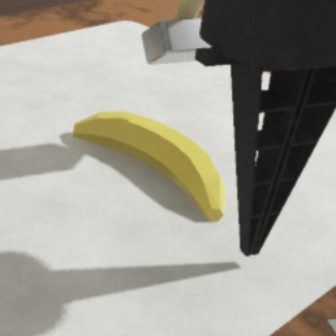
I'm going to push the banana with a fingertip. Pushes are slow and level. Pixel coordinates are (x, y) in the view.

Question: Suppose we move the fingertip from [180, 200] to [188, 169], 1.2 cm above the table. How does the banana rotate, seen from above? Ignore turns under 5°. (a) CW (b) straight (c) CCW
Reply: c

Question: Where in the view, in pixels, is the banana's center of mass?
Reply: [156, 150]

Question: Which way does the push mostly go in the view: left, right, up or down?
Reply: up
